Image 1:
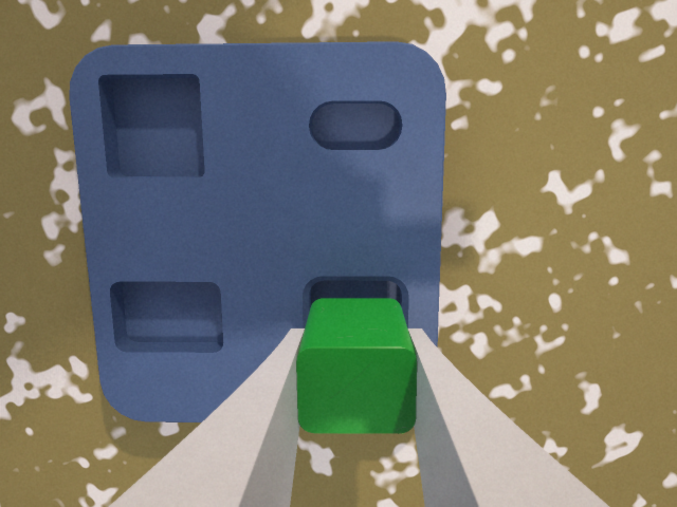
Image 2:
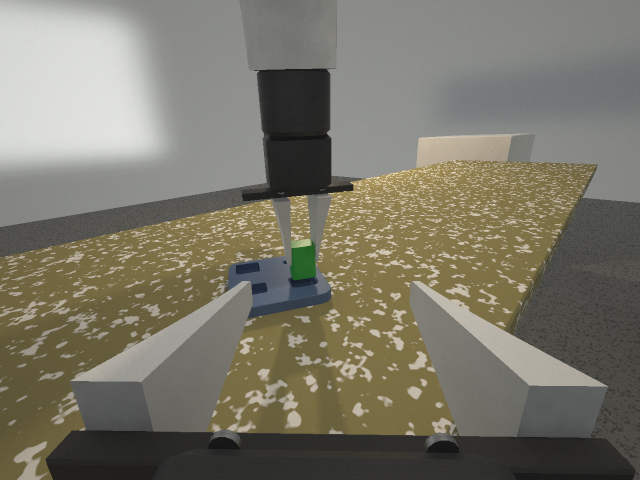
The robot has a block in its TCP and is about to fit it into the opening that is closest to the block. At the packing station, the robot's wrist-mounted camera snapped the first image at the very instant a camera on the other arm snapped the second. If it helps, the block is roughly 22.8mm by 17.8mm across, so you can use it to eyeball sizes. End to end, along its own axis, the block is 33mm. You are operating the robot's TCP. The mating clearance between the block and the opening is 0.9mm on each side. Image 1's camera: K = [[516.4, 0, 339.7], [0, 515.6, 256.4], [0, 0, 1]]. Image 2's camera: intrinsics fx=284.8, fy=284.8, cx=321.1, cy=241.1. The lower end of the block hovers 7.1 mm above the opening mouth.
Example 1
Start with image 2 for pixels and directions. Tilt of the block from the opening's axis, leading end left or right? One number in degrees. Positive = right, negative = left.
0
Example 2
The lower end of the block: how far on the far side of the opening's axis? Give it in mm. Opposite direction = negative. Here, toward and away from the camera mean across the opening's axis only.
-1.3
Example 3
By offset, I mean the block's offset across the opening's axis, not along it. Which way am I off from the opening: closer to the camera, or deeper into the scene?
Closer to the camera.
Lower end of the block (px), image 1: [355, 332]
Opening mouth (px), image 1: [355, 318]
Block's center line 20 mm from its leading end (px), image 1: [356, 364]
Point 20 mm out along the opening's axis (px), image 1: [355, 346]
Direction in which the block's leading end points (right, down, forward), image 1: [0.03, -0.20, 0.98]
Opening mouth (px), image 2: [303, 280]
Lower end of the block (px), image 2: [303, 274]
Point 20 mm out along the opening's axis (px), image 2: [301, 262]
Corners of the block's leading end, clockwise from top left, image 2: [289, 272], [311, 269], [316, 276], [293, 280]
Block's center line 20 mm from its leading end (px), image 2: [301, 255]
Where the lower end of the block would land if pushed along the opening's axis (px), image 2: [303, 281]
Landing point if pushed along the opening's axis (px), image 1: [355, 322]
